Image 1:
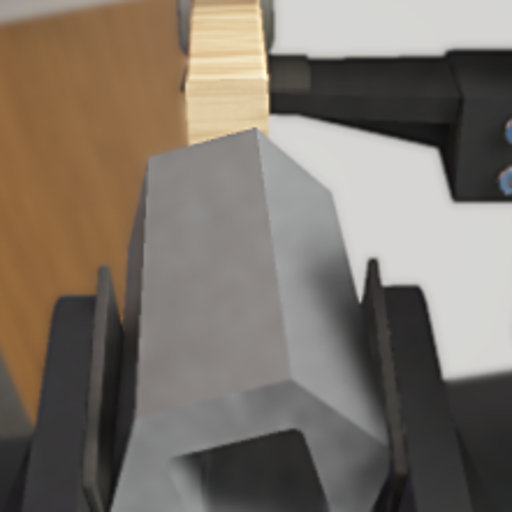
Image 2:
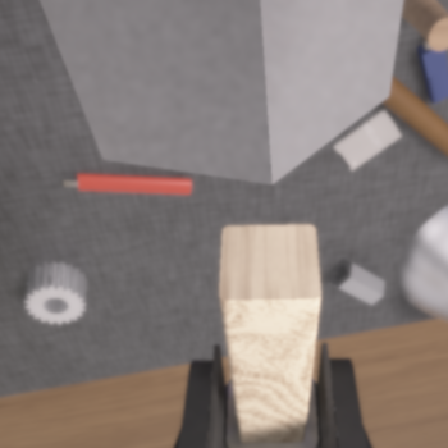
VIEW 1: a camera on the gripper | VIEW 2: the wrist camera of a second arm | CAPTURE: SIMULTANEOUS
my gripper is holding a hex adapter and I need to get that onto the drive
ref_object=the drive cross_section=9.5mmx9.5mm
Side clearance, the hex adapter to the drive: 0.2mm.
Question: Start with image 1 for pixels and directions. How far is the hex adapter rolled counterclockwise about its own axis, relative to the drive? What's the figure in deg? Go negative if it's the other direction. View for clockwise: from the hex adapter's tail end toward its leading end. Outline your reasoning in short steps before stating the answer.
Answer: Across its leading end, its midline runs from (134, 242) to (325, 191)
Matched to the drive, that would run from (128, 222) to (328, 212)
So it's rolled about 14° counterclockwise
Final answer: 14

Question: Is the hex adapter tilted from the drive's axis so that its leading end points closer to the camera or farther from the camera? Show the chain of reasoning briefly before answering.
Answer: Leading end at (228, 217)
30 mm back along its center line: (246, 435)
If it were straight, that would be at (232, 423)
The difference has a component of 12.7 px farther from the camera
At about 9.83 px/mm, that's 12.7 / 9.83 = 1.3 mm
Its tail end leans asin(1.3 / 30) = 2° that way, so its leading end points closer to the camera
Final answer: Closer

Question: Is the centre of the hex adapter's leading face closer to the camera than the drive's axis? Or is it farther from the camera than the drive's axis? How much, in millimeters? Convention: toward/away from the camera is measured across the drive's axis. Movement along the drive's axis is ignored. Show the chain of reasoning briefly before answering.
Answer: Image 1: leading end at (228, 217), drive at (227, 117)
Image 2: leading end at (231, 82), drive at (269, 260)
Let g be the gap along the axis, d the offset away from image 1's camera, and s the offset to the right in image 1
s ≈ 0.0 mm
In image 1 it looks 10.2 mm out along the axis: 0.43 g + 0.91 d = 10.2
In image 2 it looks 12.2 mm out along the axis: 0.65 g + 0.01 d - 0.76 s = 12.2
Solving: g = 18.7 mm, d = 2.4 mm
Final answer: Farther, 2.4 mm
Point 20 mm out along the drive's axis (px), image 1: (229, 203)
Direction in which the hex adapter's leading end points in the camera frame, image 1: [-0.06, -0.56, 0.83]
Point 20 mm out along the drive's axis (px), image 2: (266, 63)
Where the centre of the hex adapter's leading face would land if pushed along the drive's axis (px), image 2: (244, 260)
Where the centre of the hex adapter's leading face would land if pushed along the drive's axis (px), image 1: (227, 136)

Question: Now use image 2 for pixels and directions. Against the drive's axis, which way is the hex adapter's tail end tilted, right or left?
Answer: Left
